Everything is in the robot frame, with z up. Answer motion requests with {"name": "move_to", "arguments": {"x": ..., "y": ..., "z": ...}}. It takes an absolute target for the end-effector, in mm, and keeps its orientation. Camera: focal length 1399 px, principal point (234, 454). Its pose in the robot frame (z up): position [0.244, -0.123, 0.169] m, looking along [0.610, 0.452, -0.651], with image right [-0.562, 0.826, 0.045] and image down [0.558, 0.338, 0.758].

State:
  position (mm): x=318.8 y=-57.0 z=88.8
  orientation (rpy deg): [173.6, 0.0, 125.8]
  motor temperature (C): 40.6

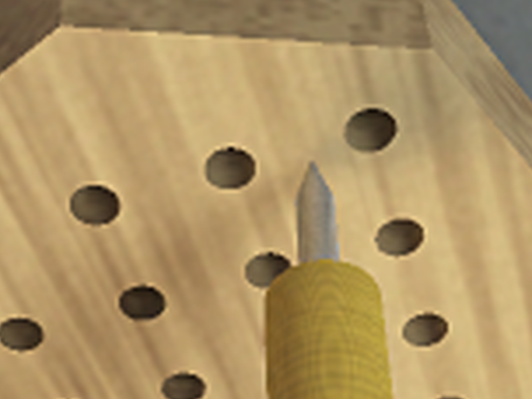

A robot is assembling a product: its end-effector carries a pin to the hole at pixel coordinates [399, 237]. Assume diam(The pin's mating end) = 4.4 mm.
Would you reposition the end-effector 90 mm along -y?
{"name": "move_to", "arguments": {"x": 318.8, "y": -147.0, "z": 88.8}}
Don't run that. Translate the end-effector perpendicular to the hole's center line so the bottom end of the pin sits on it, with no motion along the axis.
{"name": "move_to", "arguments": {"x": 322.0, "y": -41.6, "z": 88.8}}
